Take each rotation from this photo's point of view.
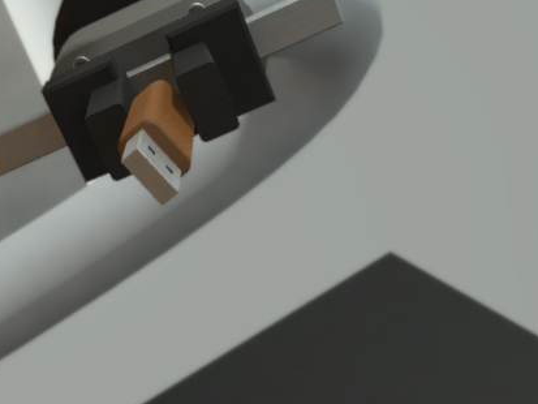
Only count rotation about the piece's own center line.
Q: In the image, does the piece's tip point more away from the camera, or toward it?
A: Toward

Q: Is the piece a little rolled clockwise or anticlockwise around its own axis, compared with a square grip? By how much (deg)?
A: 18.4° anticlockwise
